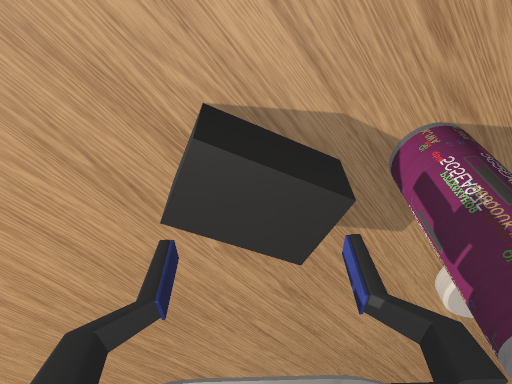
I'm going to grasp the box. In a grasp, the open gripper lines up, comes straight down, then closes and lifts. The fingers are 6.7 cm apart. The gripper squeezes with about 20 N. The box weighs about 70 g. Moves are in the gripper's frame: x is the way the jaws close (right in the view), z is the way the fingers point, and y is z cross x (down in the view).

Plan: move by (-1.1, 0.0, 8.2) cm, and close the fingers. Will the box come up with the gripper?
No.

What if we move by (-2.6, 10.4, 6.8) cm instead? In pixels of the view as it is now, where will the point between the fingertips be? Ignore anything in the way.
(226, 273)

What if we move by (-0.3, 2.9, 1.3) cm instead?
(253, 266)

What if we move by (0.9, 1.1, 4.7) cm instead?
(276, 194)

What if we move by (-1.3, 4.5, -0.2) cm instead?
(235, 313)
